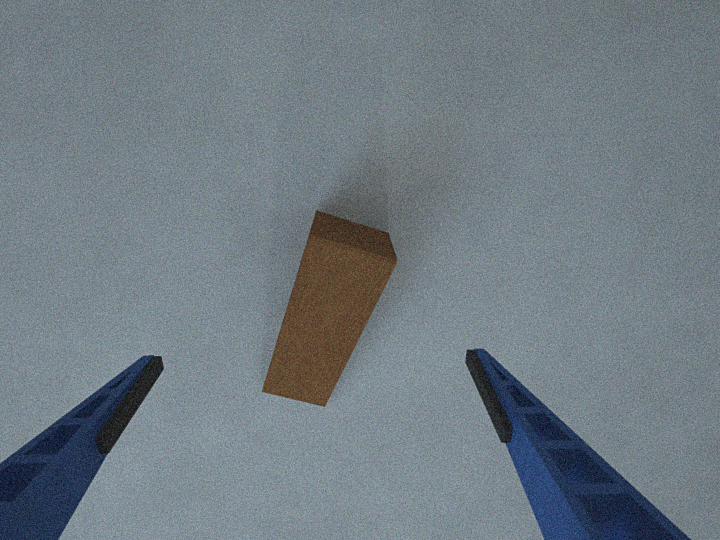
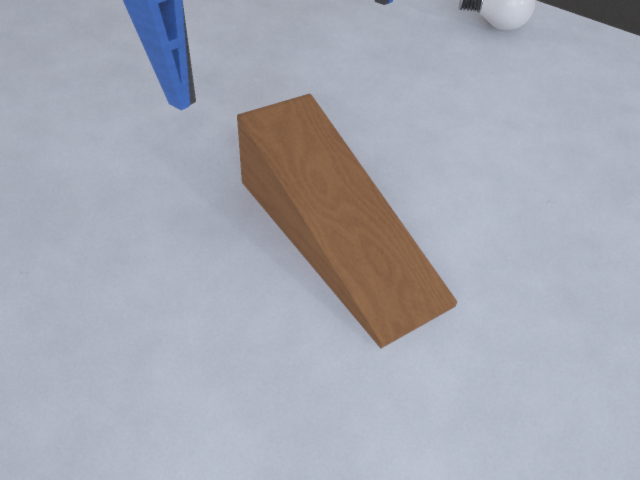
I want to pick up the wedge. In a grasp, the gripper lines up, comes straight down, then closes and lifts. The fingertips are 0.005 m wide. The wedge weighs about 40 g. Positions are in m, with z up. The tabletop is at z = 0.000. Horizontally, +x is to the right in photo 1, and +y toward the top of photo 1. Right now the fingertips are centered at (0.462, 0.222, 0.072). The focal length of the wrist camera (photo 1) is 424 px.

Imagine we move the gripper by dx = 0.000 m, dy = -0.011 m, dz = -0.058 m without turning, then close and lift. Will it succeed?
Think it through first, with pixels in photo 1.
Open fingertips: (219, 305) and (429, 302)
Their height above the table: 0.014 m
Way in: clear.
The fingers overlap it by 0.013 m from their tips.
Width at the pads: 0.036 m
Once gripped, the pads press on it about 20° from head-on.
Weight: about 40 g
Center of mass: (328, 302), 0.003 m horizontally from the middle of where it's gripped
The pads can hold that.
Answer: Yes
